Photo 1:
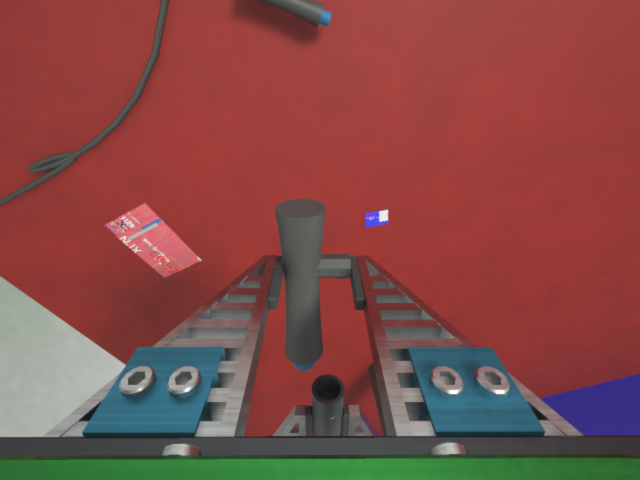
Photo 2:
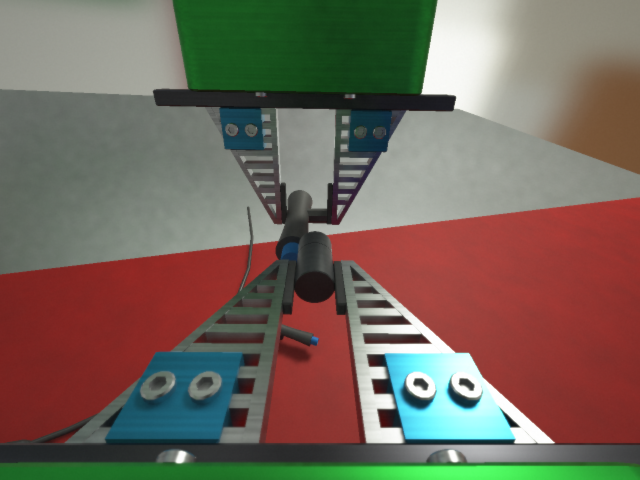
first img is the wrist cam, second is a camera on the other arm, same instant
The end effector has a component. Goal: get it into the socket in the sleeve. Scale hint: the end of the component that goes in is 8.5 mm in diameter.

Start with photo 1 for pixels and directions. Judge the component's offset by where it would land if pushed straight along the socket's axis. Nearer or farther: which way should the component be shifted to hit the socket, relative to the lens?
Nearer

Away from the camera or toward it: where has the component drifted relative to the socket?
Away from it

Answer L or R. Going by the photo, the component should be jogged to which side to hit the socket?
R
